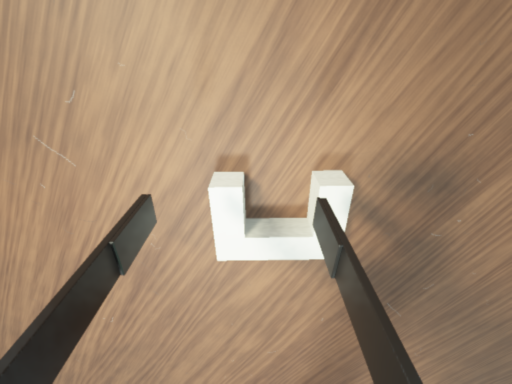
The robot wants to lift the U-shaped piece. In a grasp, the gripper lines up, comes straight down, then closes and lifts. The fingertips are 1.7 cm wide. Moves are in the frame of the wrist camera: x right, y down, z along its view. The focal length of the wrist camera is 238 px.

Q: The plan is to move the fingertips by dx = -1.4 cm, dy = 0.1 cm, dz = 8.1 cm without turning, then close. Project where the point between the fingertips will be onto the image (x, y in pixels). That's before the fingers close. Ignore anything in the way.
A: (226, 203)

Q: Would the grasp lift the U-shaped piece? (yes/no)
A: yes

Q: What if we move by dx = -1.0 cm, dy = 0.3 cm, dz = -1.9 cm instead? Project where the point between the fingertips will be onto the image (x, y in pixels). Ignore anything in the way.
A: (208, 221)

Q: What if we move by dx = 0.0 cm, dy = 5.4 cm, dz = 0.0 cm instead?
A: (234, 316)
